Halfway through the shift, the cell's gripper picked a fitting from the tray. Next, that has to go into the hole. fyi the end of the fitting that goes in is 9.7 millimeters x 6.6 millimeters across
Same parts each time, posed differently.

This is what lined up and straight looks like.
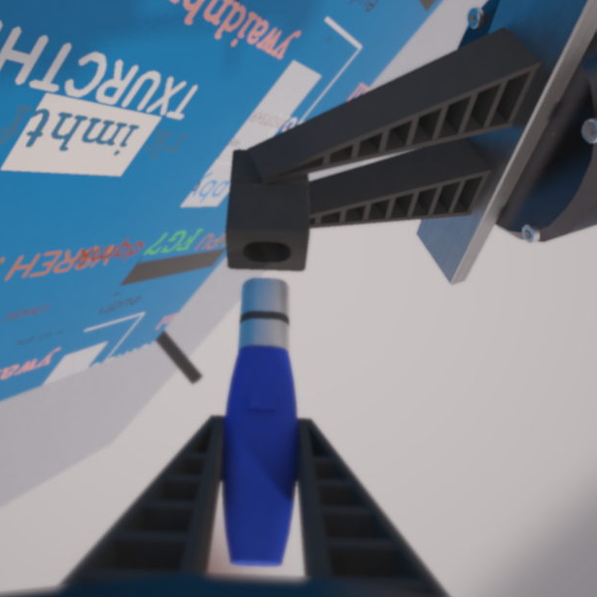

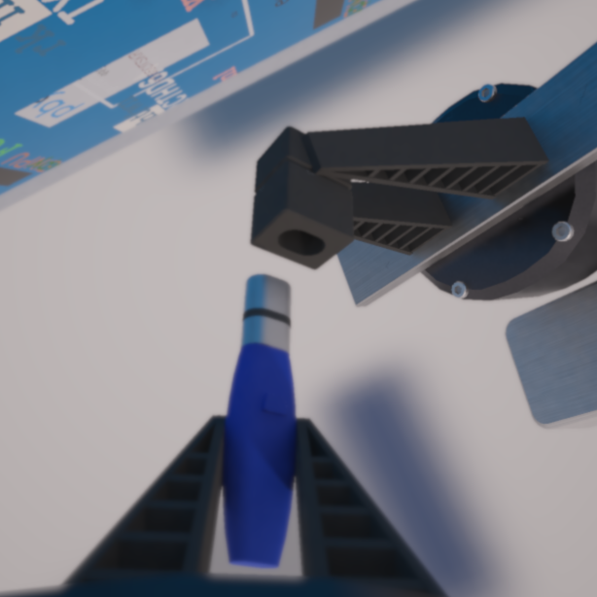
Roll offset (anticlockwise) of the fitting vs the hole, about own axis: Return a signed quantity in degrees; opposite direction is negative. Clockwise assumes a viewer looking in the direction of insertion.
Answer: 1

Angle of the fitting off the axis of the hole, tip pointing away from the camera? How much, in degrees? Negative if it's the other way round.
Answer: 0

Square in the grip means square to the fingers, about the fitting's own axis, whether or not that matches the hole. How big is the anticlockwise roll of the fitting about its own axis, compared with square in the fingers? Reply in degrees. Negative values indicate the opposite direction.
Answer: -29

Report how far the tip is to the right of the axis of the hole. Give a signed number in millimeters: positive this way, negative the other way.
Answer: -6.3

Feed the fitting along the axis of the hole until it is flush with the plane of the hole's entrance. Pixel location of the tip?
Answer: (270,250)

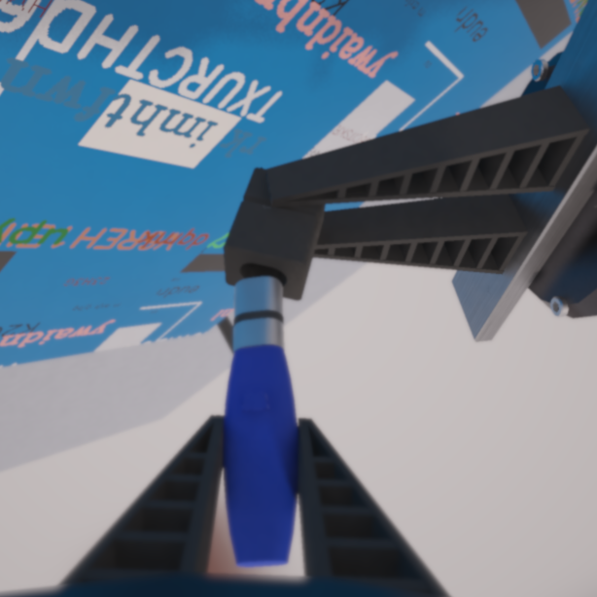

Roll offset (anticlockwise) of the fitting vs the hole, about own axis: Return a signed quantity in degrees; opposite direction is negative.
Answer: 12

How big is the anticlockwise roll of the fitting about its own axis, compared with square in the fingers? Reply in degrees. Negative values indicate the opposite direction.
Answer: 12

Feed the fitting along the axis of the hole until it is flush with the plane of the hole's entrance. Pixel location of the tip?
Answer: (263,269)

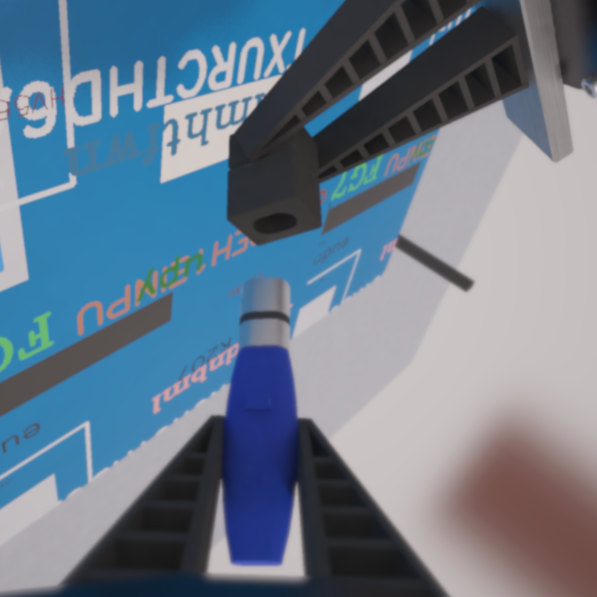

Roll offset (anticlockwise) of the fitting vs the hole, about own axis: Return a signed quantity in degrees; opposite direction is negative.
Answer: -22

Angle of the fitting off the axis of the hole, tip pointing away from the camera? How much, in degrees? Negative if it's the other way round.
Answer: 8

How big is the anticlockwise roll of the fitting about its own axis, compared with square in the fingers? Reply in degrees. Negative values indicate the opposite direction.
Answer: 9

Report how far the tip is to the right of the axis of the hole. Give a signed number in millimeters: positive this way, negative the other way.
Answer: -2.1

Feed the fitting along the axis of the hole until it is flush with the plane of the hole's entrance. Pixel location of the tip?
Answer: (265,216)

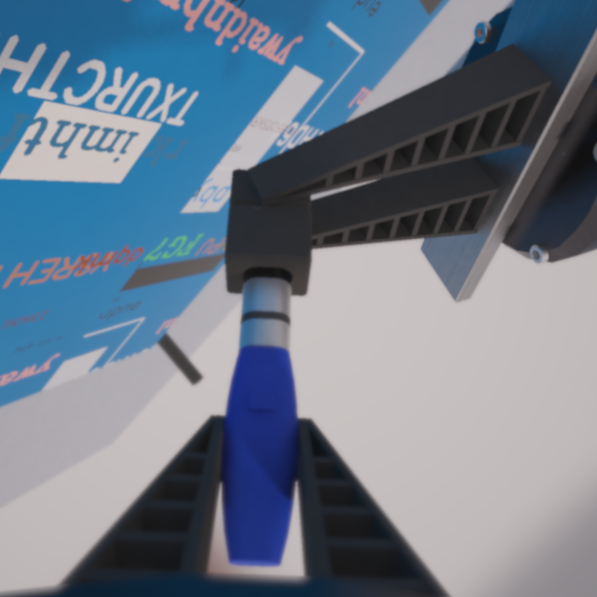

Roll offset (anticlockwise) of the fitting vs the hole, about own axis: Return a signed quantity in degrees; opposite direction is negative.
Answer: 0

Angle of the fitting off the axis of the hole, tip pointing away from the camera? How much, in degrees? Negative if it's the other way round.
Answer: 0

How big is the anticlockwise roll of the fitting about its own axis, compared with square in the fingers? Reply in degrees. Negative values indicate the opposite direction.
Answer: 0

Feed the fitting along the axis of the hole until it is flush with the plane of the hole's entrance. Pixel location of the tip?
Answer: (267,277)

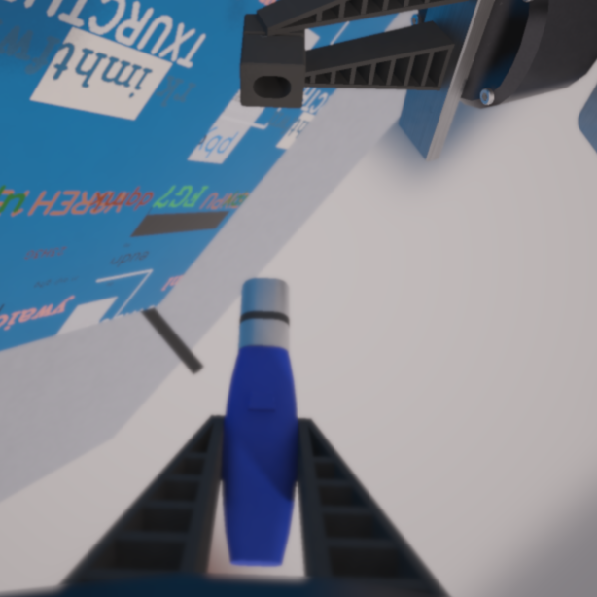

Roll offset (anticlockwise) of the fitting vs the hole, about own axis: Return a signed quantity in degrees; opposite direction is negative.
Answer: 0

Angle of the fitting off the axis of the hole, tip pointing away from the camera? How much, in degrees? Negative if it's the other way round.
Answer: 0

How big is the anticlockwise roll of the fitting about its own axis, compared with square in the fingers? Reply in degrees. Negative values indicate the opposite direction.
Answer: 0

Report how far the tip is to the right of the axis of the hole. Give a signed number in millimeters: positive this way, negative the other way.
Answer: 0.1

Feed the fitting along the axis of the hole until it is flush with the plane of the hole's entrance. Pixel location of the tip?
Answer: (272,86)

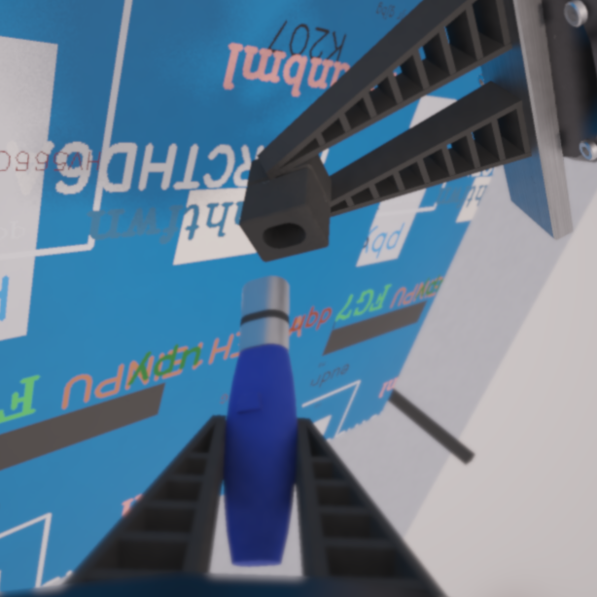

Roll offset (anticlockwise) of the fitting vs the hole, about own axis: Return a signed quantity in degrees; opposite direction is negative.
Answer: 2

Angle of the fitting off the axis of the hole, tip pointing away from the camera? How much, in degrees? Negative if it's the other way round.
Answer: -6

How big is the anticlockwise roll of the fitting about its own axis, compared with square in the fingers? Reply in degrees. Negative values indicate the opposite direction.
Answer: 29

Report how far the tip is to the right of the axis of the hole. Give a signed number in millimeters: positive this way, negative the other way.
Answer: -2.5

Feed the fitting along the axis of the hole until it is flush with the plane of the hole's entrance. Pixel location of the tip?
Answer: (274,221)

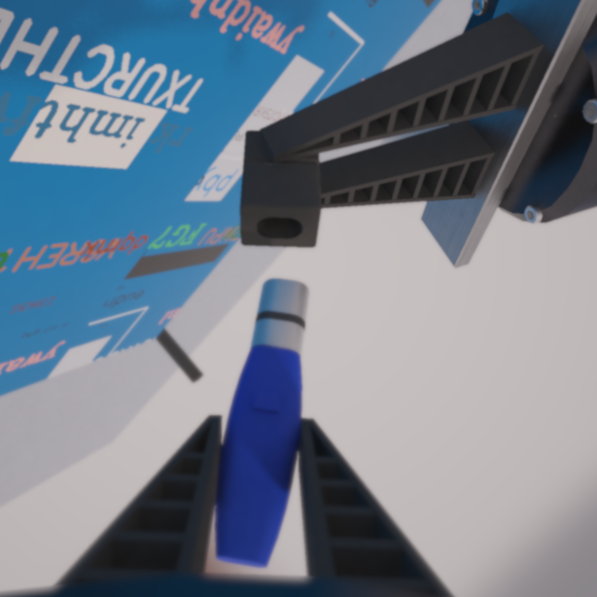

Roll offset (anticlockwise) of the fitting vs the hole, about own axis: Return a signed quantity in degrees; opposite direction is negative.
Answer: 0

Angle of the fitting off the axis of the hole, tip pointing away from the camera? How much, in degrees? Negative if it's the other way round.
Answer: 0

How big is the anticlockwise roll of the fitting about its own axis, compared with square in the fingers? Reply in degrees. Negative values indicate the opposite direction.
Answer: 0

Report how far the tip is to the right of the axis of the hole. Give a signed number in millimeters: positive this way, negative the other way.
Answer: 1.6

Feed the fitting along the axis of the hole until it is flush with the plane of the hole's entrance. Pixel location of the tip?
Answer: (286,226)
